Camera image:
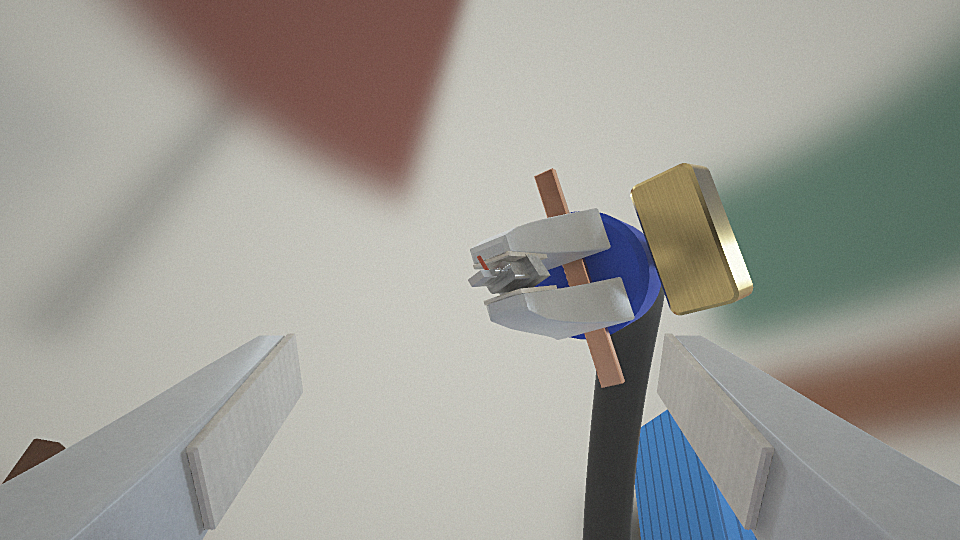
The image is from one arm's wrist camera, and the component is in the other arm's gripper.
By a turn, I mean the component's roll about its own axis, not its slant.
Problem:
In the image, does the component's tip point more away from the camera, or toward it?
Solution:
toward
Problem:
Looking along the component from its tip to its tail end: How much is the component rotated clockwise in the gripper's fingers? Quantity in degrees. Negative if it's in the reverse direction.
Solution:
-16
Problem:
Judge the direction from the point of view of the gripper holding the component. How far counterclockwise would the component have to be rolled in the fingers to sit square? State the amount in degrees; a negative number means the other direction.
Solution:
16
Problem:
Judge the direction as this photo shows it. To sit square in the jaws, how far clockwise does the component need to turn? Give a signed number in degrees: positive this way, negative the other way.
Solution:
16
